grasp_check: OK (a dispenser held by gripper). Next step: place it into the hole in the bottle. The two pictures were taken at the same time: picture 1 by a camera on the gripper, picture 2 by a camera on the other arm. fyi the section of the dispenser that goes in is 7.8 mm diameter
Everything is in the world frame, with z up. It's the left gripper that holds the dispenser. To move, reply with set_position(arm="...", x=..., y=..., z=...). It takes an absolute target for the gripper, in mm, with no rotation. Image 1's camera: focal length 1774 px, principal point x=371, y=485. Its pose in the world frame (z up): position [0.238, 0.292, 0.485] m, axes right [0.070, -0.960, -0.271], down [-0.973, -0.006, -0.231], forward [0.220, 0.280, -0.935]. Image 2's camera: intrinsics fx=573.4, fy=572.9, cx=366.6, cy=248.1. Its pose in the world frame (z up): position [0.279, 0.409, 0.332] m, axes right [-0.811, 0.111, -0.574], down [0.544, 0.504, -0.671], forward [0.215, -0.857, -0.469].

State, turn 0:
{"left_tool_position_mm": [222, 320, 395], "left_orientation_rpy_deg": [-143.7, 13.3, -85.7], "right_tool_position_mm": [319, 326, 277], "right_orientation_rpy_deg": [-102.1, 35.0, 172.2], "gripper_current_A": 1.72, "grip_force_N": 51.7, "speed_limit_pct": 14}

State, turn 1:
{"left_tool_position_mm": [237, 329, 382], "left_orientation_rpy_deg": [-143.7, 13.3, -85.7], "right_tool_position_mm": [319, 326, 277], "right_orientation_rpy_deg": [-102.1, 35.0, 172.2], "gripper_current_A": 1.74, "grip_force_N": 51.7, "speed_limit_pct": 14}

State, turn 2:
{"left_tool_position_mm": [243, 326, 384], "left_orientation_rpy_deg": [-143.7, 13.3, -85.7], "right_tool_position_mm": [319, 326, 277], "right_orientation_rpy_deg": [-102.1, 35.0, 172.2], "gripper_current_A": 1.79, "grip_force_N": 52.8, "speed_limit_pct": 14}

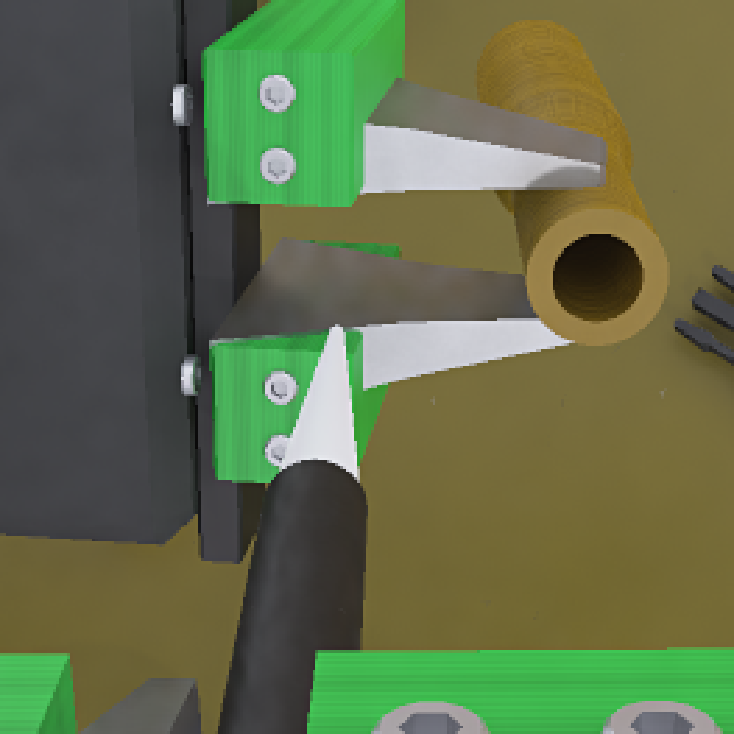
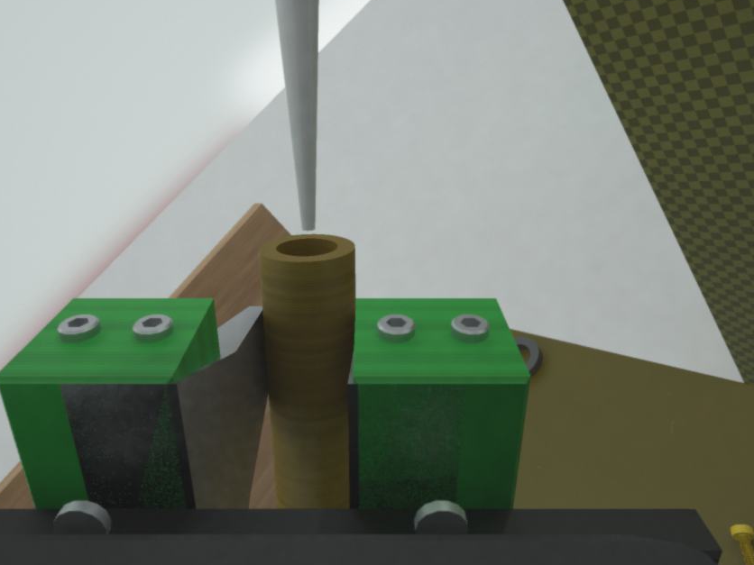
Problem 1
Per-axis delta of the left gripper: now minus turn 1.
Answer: [6, -3, 2]
